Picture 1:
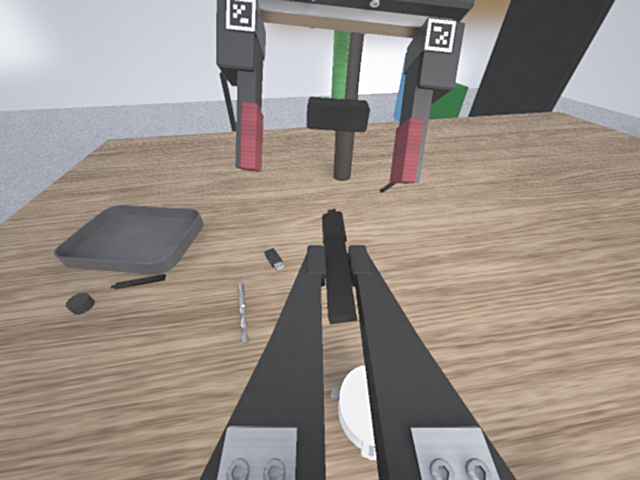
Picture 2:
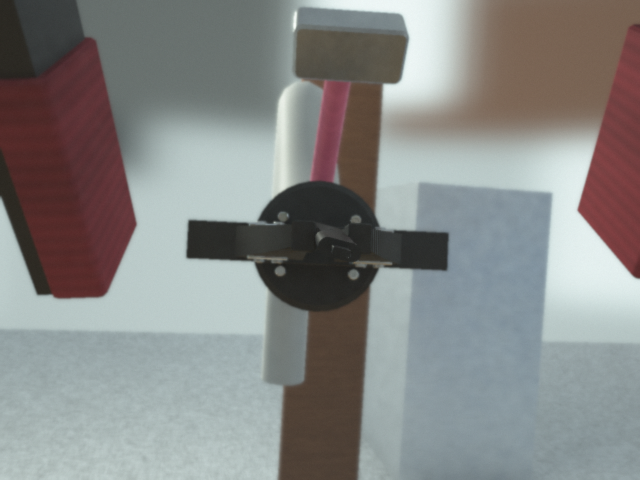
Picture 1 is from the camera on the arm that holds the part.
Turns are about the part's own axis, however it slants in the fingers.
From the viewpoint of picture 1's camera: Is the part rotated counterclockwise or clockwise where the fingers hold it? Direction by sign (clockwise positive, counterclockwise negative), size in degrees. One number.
-12.6
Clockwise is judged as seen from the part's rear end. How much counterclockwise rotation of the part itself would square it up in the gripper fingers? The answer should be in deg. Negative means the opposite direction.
-12.6
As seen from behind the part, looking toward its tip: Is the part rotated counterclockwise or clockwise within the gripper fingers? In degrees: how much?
Counterclockwise, 12.6°
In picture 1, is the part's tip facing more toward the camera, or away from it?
Away
